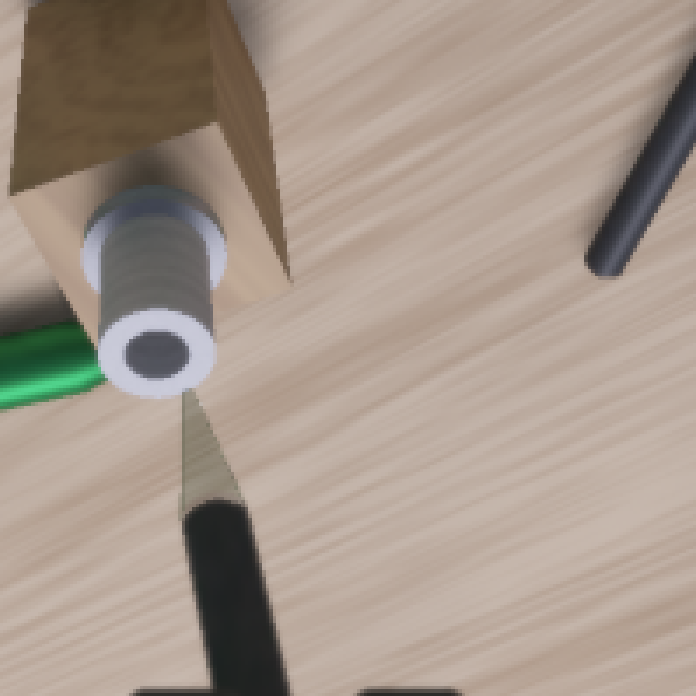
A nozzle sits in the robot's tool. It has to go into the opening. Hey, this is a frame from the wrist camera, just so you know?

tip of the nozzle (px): [188, 392]
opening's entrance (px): [156, 355]
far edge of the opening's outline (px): [158, 379]
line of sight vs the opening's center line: 42°
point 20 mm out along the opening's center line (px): [160, 496]
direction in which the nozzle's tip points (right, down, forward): [-0.11, -0.67, 0.74]
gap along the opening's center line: 13.7 mm
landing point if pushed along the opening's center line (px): [184, 299]
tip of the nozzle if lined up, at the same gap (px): [159, 448]
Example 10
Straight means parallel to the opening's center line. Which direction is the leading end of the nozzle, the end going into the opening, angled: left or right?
left
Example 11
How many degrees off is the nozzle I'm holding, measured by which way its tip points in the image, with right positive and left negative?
-6°
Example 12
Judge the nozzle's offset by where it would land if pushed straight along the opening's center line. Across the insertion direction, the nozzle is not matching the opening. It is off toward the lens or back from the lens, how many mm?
Toward the lens, 7.3 mm.
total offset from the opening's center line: 7.9 mm
